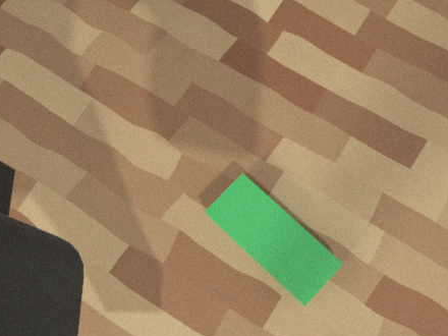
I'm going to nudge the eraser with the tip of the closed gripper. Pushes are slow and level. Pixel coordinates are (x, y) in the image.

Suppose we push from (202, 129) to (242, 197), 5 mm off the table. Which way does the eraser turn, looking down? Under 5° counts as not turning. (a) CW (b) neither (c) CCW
b
